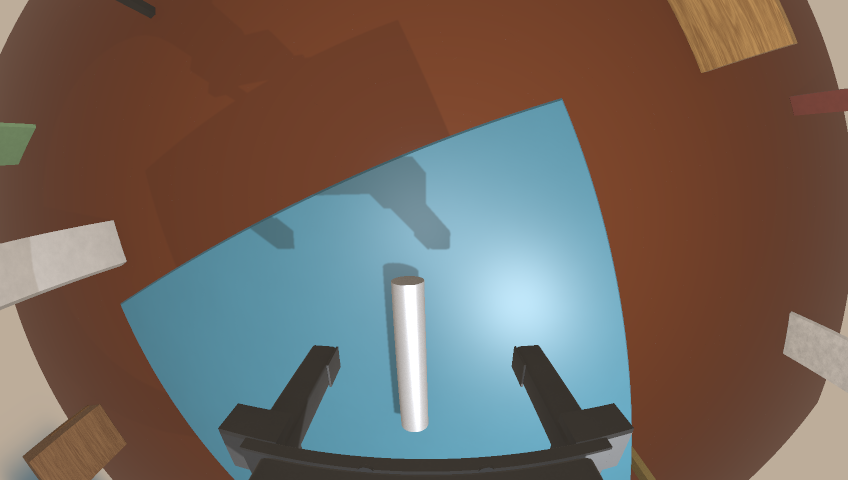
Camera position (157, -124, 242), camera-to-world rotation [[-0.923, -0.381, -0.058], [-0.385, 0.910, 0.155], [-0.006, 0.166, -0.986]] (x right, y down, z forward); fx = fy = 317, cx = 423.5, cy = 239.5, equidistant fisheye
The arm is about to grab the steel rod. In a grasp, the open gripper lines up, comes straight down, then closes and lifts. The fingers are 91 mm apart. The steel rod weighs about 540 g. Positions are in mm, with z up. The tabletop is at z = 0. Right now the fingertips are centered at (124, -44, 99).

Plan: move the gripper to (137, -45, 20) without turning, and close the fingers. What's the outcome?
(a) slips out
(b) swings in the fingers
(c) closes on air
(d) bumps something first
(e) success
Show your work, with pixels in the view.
Open fingertips: (349, 296) and (470, 297)
Their height above the table: 20 mm
Way in: clear.
The fingers overlap it by 5 mm from their tips.
They meet a corner or a slope.
That's too steep for friction to hold.
Answer: a

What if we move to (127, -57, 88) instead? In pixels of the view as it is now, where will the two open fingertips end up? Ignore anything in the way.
(346, 326) and (514, 325)

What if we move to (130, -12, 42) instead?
(339, 349) and (465, 351)
